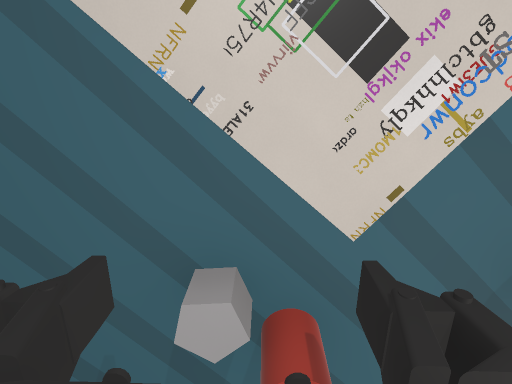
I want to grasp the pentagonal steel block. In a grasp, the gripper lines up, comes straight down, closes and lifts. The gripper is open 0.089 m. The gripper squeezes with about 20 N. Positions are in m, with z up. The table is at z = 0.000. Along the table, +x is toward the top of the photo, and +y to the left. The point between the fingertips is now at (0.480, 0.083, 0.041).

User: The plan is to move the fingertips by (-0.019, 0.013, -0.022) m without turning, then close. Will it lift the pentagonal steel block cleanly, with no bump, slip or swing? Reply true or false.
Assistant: true

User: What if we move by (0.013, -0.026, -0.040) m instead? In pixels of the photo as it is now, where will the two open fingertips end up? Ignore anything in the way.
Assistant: (201, 209) and (392, 212)

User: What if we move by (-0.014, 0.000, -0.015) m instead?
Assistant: (132, 288) and (344, 293)

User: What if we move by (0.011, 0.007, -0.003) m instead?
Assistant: (90, 252) and (339, 256)
